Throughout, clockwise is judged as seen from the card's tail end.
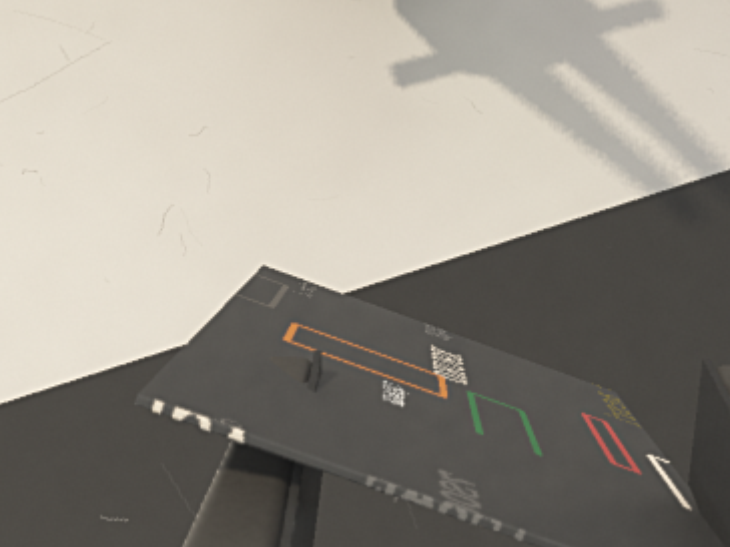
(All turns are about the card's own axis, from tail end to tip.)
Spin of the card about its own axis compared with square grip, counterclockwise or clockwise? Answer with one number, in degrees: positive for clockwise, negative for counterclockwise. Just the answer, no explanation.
19
